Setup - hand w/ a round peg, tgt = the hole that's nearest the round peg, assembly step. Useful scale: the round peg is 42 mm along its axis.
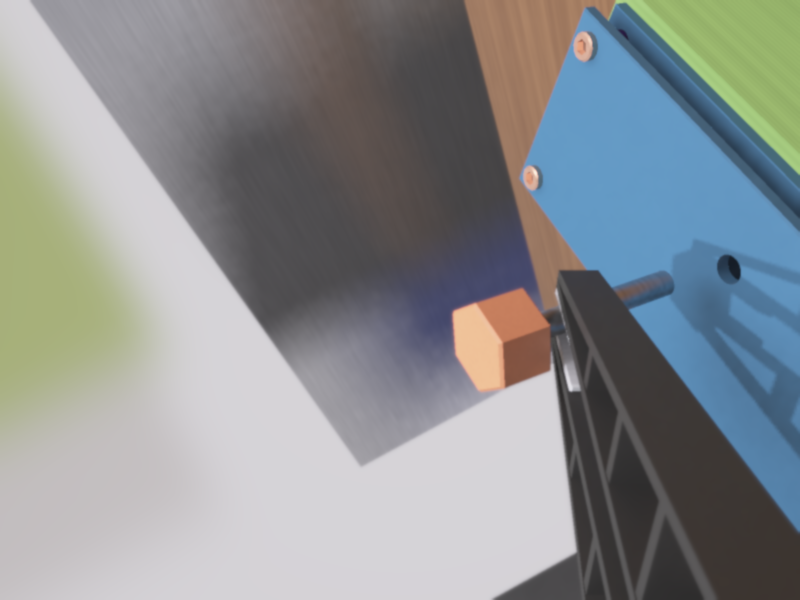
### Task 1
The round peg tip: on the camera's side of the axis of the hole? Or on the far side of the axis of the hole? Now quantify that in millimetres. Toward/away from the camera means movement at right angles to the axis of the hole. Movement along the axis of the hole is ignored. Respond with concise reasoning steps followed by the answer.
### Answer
Tip at (664, 282), hole at (728, 269)
Gap along the axis ≈ 10.2 mm
Pushed straight in, it lands at (705, 270)
Its miss has a component of 22.5 px away from the camera
Scale that way ≈ 3.95 px/mm
Offset = 22.5 / 3.95 = 5.7 mm
Final answer: far side, 5.7 mm

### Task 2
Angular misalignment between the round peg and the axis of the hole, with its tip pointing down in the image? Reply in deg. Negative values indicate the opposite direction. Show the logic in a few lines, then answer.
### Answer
Tip at (664, 282)
30 mm back along its center line: (533, 329)
If it were straight, that would be at (530, 322)
The difference has a component of 7.2 px down in the image
At about 5.86 px/mm, that's 7.2 / 5.86 = 1.2 mm
Its tail end leans asin(1.2 / 30) = 2° that way, so its tip points up in the image
Final answer: -2

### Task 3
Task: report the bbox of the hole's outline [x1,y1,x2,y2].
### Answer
[716, 254, 741, 284]

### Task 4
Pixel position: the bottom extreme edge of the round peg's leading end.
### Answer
(669, 295)
